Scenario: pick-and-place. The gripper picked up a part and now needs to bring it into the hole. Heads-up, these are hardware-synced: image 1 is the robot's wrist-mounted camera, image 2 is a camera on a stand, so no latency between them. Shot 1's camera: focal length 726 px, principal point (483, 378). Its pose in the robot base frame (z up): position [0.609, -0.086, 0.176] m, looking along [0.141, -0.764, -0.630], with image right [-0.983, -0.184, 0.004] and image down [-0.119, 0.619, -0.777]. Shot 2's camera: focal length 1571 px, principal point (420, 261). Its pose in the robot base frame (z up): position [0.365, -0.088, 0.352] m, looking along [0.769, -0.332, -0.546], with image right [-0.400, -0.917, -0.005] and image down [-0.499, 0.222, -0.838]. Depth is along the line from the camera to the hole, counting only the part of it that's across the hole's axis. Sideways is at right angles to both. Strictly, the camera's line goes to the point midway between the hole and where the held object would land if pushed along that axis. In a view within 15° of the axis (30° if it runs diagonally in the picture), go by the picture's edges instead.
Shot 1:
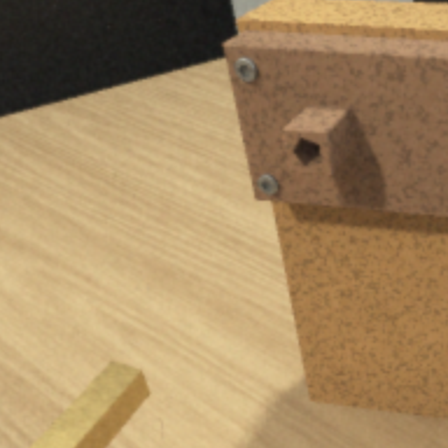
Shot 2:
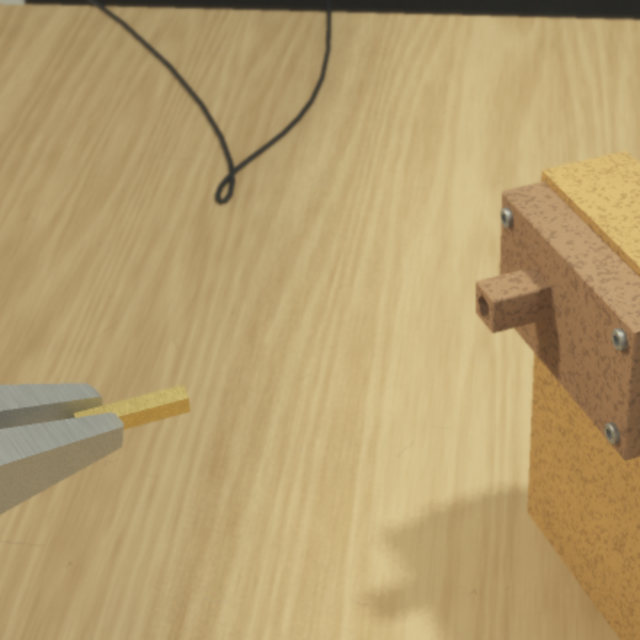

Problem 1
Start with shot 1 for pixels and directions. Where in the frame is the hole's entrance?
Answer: (307, 152)
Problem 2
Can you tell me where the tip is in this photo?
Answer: (127, 380)
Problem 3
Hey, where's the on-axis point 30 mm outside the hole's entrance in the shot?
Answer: (253, 208)
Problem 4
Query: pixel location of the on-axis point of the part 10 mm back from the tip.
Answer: (87, 425)
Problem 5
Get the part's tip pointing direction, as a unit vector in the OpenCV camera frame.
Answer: [0.17, -0.61, 0.77]
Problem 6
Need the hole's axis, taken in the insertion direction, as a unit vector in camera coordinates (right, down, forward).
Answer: [0.18, -0.62, 0.76]
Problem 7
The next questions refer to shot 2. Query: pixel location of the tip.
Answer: (186, 398)
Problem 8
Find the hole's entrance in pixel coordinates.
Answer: (483, 307)
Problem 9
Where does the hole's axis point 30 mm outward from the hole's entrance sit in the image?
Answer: (381, 333)
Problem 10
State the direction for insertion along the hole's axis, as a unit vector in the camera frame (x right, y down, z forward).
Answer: [0.92, -0.22, 0.33]
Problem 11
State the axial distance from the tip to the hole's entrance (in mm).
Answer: 85 mm
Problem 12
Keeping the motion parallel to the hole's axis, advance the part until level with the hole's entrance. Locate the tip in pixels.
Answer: (492, 318)
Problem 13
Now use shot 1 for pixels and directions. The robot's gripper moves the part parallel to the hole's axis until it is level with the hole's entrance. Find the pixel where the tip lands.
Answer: (329, 155)
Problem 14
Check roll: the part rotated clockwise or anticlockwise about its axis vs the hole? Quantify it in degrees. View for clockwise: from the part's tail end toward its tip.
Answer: anticlockwise, 1.0°
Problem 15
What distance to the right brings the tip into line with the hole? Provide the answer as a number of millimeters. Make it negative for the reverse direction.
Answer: -4
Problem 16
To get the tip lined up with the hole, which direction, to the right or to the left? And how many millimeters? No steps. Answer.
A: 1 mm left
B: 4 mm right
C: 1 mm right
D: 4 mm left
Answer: D
